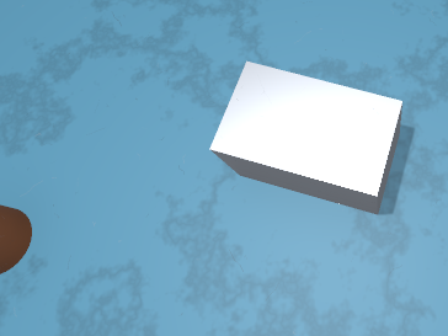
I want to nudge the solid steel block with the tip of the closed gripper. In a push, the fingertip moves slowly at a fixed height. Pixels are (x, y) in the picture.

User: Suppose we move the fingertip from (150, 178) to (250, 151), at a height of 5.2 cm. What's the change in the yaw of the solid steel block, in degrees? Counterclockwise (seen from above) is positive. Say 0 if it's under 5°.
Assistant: 0
